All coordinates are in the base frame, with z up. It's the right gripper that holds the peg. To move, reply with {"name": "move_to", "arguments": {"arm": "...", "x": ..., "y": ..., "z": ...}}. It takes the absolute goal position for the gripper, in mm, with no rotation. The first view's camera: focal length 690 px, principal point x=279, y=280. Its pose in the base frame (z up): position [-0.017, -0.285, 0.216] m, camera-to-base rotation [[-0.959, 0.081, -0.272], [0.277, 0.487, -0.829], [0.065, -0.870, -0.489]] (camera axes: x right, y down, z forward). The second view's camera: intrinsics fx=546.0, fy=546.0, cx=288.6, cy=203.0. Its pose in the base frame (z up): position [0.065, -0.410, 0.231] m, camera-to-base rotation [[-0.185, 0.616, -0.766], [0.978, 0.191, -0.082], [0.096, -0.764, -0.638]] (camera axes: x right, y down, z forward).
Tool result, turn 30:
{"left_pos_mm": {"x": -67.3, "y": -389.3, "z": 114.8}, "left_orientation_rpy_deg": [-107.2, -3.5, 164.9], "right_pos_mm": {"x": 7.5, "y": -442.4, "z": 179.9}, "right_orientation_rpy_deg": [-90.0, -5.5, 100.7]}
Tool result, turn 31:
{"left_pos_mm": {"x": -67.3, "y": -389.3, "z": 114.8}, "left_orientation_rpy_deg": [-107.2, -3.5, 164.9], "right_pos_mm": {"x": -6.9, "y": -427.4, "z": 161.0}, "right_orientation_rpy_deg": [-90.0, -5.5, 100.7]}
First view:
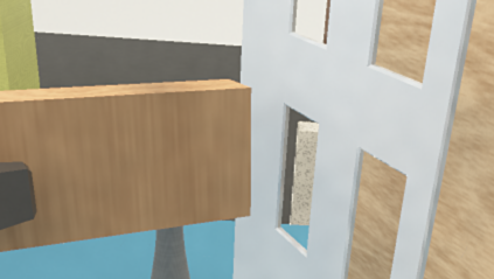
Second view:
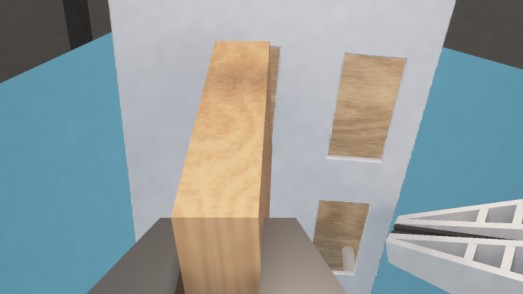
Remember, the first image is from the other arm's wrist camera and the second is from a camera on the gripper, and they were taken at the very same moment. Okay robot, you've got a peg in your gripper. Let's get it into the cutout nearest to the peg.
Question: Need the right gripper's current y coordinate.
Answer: -427.4 mm
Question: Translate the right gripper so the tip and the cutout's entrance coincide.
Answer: {"name": "move_to", "arguments": {"arm": "right", "x": -22.5, "y": -430.9, "z": 150.8}}
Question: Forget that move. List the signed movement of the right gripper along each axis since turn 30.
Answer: {"x": -14.4, "y": 15.0, "z": -18.9}
